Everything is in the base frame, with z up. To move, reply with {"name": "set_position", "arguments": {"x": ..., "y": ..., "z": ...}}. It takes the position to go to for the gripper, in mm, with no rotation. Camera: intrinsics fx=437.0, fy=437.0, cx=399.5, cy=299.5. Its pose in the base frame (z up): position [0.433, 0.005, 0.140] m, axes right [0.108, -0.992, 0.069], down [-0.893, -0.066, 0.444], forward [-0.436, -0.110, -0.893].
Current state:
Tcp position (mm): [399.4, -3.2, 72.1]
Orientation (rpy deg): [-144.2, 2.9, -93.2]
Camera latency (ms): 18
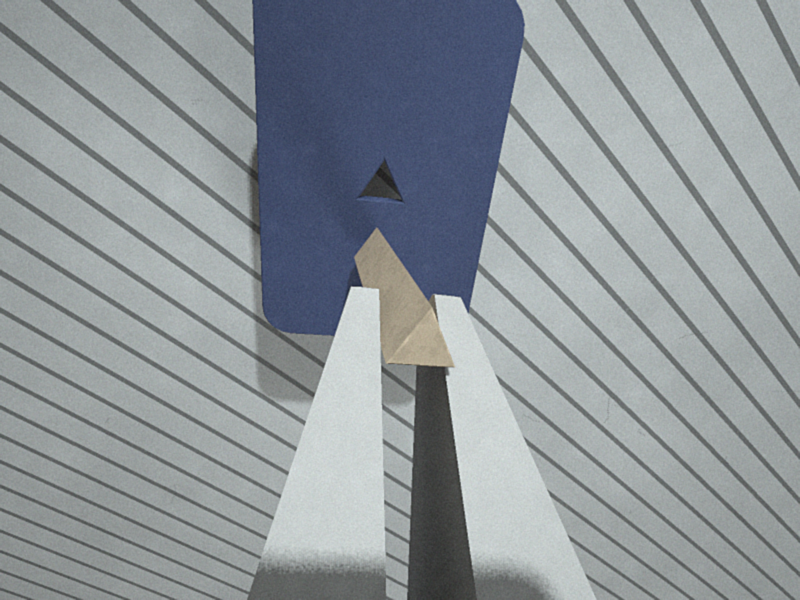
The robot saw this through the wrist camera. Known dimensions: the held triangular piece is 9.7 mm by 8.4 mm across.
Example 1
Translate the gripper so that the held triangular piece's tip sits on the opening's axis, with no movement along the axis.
{"name": "set_position", "arguments": {"x": 414.6, "y": -4.0, "z": 72.1}}
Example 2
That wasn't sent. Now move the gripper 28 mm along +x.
{"name": "set_position", "arguments": {"x": 427.4, "y": -3.2, "z": 72.1}}
